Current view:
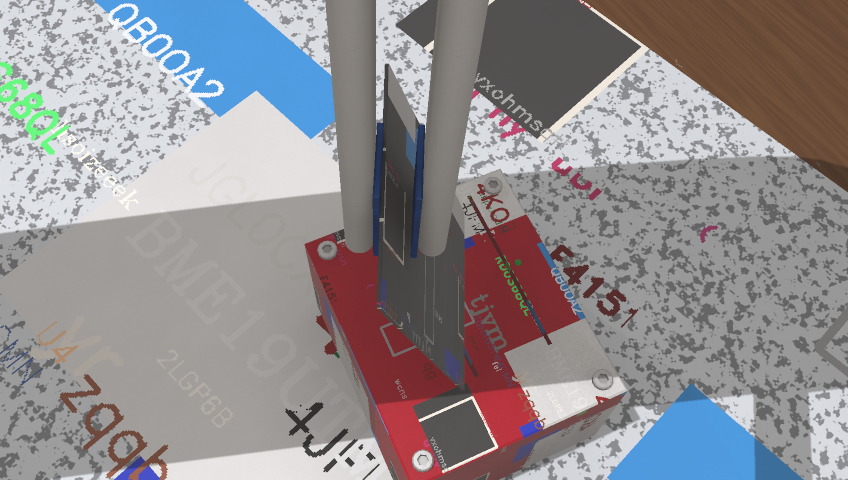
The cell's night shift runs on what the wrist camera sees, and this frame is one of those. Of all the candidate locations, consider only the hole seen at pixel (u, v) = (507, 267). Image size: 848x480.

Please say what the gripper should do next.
Tilt the grasped part's tail end 13° to the right and 10° further from the camera, pivoting on its tip. Roll it 26° anticlockwise, as seen from its tail end. Move the grasped part 11.1 mm to the right and 15.3 mm further from the camera. Then guide it straight in.
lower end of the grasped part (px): (463, 297)
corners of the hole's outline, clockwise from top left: (468, 199), (472, 197), (550, 340), (546, 342)
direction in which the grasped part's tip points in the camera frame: [0.23, 0.34, 0.91]
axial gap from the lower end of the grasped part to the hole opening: 5.2 mm
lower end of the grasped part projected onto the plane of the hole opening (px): (461, 304)
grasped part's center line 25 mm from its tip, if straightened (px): (468, 260)
